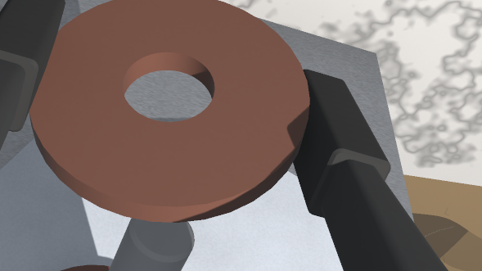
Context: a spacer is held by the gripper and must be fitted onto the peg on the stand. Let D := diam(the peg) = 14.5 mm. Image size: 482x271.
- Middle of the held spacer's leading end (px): (167, 103)
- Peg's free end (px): (163, 230)
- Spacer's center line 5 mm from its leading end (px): (168, 85)
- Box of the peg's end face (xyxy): [134, 205, 191, 255]
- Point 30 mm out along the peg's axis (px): (209, 134)
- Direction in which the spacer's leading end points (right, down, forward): [-0.01, 0.68, 0.73]
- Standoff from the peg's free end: 32.4 mm
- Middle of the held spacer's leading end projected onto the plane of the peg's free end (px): (123, 210)

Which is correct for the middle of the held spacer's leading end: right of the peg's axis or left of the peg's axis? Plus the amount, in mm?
9.4 mm left

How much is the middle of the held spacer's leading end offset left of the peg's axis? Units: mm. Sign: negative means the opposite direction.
9.4

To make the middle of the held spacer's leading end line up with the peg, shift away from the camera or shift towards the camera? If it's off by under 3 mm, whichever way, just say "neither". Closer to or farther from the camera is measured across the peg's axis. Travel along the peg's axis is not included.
neither

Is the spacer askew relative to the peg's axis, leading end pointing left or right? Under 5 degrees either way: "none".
Right

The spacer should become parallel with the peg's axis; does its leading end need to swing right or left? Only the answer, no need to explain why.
Left

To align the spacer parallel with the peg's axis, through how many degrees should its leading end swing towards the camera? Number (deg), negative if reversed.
12
